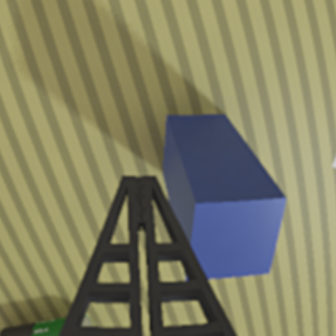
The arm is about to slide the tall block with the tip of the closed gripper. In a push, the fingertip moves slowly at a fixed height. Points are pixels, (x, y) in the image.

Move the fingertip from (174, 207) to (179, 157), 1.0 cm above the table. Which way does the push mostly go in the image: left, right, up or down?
up

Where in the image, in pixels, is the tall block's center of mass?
(210, 183)

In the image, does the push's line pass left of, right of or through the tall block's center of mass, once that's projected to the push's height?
Left of it

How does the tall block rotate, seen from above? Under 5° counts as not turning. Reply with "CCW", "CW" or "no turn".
CW
